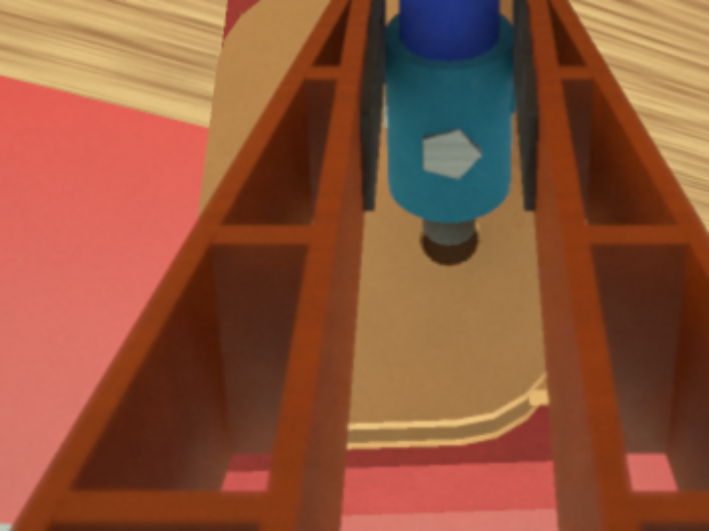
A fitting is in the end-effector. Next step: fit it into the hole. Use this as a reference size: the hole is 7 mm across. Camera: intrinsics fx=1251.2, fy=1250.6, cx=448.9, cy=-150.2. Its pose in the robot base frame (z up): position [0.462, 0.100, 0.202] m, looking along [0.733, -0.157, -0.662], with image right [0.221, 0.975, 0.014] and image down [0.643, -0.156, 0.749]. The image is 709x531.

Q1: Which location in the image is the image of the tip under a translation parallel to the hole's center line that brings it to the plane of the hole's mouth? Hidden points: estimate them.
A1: (450, 238)
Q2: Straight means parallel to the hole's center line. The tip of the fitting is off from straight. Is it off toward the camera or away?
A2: toward
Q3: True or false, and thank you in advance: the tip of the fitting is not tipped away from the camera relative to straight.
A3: True
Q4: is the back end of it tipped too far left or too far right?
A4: right
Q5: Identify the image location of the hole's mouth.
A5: (450, 236)
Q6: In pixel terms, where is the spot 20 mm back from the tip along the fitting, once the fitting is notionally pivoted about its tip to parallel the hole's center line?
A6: (437, 146)
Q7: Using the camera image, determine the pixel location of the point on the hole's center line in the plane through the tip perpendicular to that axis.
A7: (448, 225)
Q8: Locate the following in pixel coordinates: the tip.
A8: (449, 227)
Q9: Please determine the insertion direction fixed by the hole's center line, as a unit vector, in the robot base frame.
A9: [0.99, -0.16, 0.00]
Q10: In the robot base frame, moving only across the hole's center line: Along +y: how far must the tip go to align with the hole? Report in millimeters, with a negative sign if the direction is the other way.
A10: 0
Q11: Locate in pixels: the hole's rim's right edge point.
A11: (478, 232)
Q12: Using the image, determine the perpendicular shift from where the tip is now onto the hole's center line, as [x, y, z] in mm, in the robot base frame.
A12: [0.0, -0.1, -0.2]
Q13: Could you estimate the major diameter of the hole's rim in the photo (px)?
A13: 57
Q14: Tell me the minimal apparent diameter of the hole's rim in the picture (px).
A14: 54
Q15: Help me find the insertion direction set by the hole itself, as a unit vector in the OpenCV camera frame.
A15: [0.06, 0.66, 0.75]
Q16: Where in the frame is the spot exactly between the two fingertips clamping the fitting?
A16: (449, 12)
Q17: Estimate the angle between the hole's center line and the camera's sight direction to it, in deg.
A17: 25
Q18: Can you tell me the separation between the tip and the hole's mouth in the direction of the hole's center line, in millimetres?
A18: 3
